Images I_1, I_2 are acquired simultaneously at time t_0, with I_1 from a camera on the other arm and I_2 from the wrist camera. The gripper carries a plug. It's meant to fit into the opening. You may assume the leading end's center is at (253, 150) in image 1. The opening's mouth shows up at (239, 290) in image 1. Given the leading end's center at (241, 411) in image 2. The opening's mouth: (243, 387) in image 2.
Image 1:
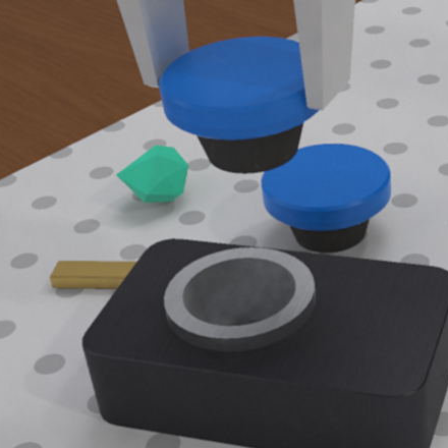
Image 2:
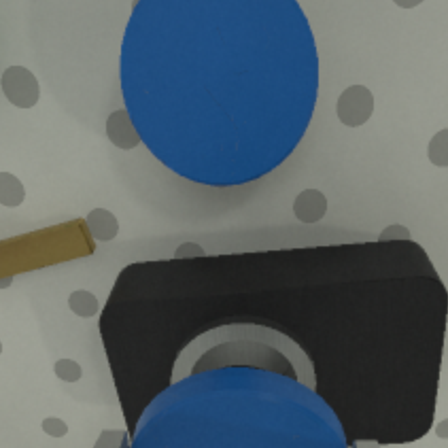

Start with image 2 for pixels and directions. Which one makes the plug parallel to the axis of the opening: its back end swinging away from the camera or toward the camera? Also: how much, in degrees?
0°

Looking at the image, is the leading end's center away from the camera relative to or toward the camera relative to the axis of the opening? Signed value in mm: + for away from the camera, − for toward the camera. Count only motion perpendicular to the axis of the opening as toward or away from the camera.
-18
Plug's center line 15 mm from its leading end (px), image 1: (246, 101)
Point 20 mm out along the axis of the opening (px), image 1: (230, 232)
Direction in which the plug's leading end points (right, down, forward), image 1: [0.08, 0.81, 0.58]
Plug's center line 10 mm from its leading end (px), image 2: (240, 439)
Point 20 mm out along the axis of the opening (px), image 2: (241, 430)
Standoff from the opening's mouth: 36 mm
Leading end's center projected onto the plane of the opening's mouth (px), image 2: (244, 334)
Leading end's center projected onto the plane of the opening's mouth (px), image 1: (266, 255)

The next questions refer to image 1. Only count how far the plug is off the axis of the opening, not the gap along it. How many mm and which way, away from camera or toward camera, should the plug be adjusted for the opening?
15 mm toward the camera.

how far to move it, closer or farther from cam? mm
closer, 15 mm
